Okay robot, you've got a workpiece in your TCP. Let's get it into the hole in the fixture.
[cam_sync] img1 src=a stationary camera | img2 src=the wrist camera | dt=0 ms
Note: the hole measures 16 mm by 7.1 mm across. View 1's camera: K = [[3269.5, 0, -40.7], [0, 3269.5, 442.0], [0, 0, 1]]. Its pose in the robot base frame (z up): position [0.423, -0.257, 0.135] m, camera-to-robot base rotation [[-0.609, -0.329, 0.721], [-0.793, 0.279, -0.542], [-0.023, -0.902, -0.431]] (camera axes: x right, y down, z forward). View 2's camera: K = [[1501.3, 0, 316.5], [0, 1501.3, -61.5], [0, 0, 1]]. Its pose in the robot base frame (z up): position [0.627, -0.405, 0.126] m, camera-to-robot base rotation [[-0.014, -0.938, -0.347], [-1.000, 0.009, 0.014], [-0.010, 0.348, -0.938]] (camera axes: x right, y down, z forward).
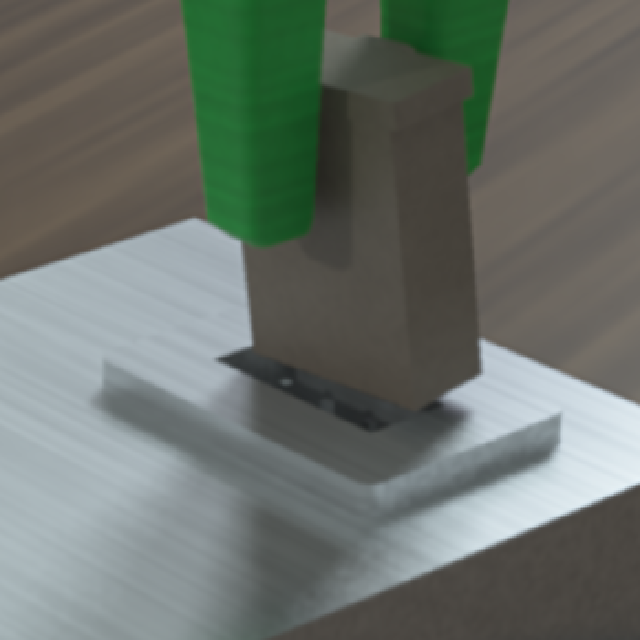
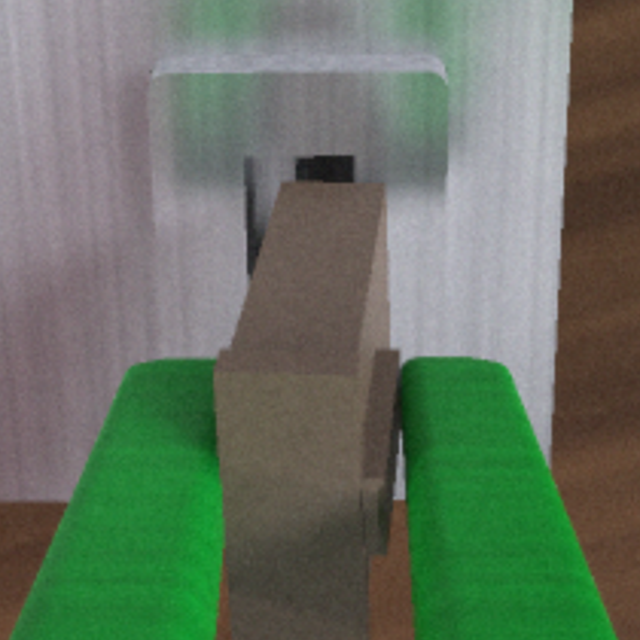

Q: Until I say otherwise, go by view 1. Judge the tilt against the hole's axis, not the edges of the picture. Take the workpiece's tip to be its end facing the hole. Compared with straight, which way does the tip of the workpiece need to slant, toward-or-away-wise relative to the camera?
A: Toward the camera
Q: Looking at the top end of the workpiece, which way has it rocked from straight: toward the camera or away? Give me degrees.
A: Toward the camera, 2°
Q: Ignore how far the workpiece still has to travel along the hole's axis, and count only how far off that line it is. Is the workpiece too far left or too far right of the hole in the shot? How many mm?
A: Right, 2.6 mm
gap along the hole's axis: 0.9 mm
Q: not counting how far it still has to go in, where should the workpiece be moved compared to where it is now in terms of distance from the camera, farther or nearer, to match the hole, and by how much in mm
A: nearer, 0.8 mm
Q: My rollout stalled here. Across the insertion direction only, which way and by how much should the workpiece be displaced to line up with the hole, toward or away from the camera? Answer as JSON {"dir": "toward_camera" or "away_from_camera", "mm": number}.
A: {"dir": "toward_camera", "mm": 0.8}
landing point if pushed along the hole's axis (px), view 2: (338, 280)
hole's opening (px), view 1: (327, 381)
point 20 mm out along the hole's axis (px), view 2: (293, 471)
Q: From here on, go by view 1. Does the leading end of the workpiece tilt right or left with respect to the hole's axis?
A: right
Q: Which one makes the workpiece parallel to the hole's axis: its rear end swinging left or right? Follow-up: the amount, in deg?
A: right, 6°
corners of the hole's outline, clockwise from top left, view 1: (212, 359), (286, 333), (446, 404), (371, 433)
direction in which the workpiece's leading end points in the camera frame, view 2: [0.12, -0.30, 0.95]
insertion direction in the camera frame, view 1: [0.02, 0.90, 0.43]
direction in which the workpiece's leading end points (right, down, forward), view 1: [0.14, 0.88, 0.45]
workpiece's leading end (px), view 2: (338, 288)
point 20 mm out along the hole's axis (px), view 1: (335, 109)
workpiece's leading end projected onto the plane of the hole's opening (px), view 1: (365, 377)
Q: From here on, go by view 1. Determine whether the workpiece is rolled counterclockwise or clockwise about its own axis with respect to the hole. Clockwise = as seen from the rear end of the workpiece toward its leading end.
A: counterclockwise
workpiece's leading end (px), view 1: (366, 366)
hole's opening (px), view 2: (301, 264)
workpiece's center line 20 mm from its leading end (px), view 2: (299, 484)
